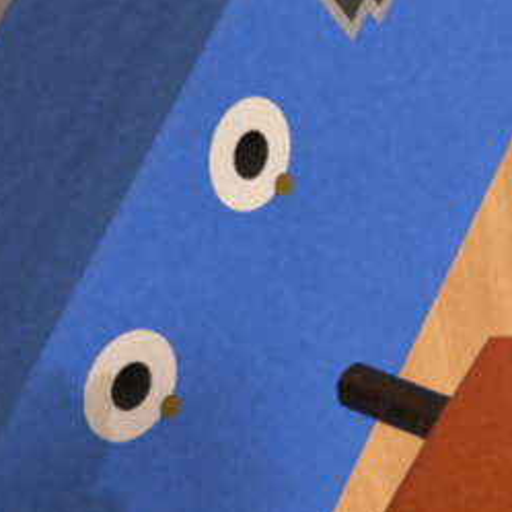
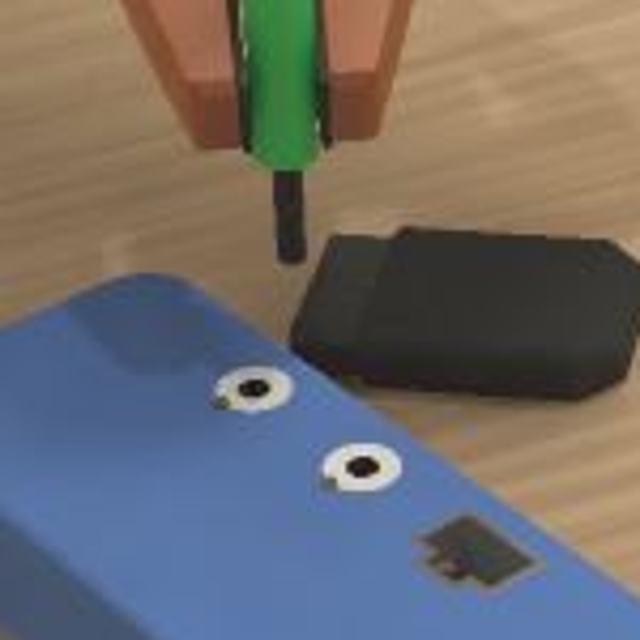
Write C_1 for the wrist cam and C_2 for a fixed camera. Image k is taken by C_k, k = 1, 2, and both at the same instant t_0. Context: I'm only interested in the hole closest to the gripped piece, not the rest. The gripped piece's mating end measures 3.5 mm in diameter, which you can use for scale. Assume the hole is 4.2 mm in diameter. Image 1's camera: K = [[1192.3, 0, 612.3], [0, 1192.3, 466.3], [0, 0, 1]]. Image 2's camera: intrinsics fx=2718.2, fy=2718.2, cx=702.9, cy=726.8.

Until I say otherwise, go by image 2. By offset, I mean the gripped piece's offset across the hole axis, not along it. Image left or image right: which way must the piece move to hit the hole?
Image left
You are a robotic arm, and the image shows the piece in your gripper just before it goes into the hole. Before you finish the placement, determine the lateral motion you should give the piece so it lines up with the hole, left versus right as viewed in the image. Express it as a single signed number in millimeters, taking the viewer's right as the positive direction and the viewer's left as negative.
-6.0 mm
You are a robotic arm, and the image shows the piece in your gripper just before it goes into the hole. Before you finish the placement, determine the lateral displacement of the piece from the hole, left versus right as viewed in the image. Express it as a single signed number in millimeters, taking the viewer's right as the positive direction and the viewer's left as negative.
+6.0 mm
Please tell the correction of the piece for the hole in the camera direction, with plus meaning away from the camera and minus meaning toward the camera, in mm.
+3.3 mm
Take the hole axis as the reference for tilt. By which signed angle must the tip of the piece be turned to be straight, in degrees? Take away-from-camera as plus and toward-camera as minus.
+2°
